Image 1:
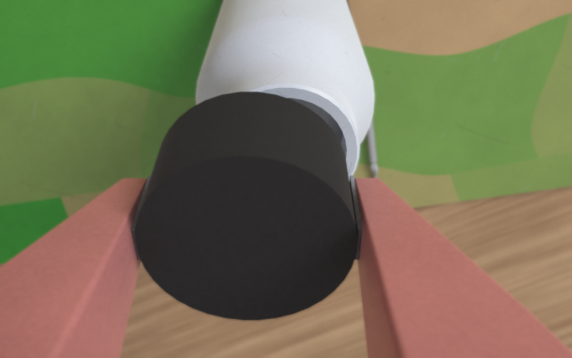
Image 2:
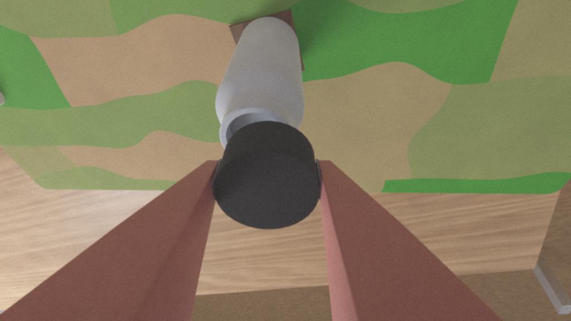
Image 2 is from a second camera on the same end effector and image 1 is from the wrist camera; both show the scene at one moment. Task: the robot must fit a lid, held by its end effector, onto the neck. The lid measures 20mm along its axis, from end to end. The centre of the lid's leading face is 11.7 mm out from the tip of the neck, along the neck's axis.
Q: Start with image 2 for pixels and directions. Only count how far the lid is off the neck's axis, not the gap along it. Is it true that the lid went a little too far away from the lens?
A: Yes

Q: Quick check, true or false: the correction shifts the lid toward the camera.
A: True

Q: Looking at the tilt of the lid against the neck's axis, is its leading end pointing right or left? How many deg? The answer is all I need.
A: 0°

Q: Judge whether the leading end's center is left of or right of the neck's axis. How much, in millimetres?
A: right, 6.5 mm

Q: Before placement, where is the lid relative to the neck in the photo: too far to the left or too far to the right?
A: It's too far to the right.

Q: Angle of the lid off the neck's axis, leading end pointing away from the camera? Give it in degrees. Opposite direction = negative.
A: 4
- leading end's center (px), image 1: [252, 175]
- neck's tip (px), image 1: [285, 154]
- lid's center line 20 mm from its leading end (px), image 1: [246, 247]
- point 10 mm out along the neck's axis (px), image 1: [285, 179]
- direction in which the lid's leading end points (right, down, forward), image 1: [0.00, -0.59, 0.81]
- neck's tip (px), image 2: [256, 138]
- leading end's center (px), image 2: [269, 160]
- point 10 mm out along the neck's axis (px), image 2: [253, 153]
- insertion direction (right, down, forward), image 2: [0.01, -0.65, 0.76]
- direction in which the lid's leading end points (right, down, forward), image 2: [0.00, -0.59, 0.81]
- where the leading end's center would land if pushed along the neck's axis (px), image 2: [270, 142]
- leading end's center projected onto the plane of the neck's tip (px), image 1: [255, 145]

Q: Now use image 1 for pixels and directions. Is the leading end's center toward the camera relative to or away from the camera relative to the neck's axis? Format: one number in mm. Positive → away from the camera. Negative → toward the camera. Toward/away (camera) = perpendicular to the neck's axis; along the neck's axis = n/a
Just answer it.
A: -1.8

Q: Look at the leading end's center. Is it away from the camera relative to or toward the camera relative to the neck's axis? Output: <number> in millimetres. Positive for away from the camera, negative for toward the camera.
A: -1.8
